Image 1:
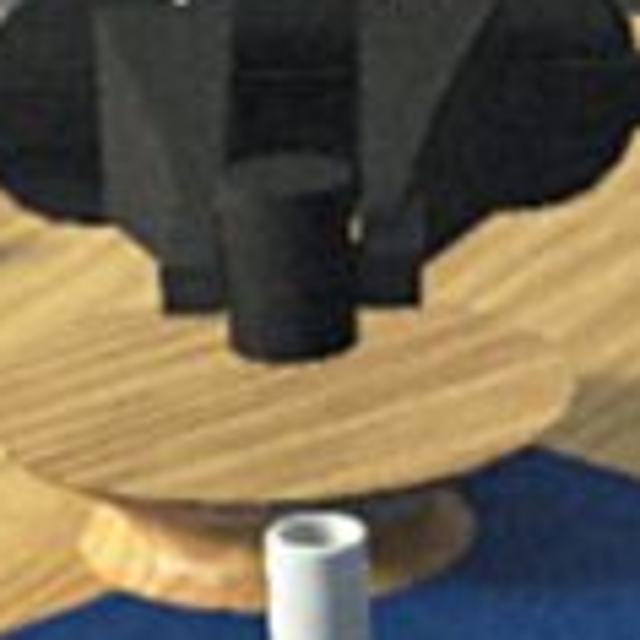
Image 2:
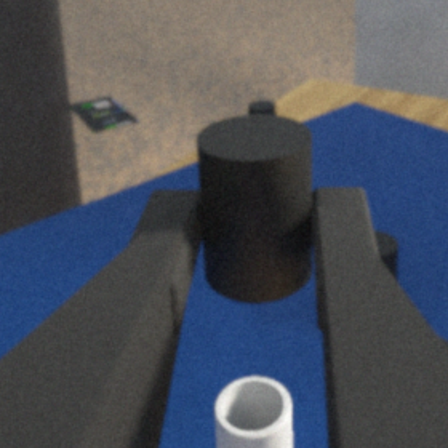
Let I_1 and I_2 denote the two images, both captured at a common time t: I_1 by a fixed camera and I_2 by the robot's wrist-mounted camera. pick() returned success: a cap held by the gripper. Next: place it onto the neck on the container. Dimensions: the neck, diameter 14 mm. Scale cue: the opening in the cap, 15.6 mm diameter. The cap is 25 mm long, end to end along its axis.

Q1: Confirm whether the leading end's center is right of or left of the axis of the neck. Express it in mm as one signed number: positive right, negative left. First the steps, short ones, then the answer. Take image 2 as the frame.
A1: Leading end at [259, 269], neck at [252, 404]
Gap along the axis ≈ 28.5 mm
Pushed straight on, it lands at [264, 404]
Its miss has a component of 11.1 px right
Scale that way ≈ 5.47 px/mm
Offset = 11.1 / 5.47 = 2.0 mm
Final answer: 2.0
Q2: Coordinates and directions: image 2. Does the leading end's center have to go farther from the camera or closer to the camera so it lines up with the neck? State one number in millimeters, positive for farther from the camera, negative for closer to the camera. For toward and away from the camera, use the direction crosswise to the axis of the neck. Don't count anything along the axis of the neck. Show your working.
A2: Image 2: leading end at [259, 269], neck at [252, 404]
Image 1: leading end at [294, 344], neck at [317, 532]
Let g be the gap along the axis, d the offset away from image 2's camera, and s the offset to the right in image 2
s ≈ 2.0 mm
In image 2 it looks 20.1 mm out along the axis: 0.71 g + 0.7 d - 0.01 s = 20.1
In image 1 it looks 26.4 mm out along the axis: 0.93 g - 0.38 d - 0.02 s = 26.4
Solving: g = 28.4 mm, d = -0.1 mm
Final answer: 0.1
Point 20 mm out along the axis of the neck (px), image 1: [311, 400]
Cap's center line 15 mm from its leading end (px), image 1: [289, 241]
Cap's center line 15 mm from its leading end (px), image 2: [256, 190]
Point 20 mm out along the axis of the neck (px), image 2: [249, 311]
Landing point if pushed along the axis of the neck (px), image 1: [302, 533]
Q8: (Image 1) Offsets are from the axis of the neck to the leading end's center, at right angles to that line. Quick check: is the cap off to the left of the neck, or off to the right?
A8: It's off to the left.
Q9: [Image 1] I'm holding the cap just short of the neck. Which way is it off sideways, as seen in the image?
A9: Left.
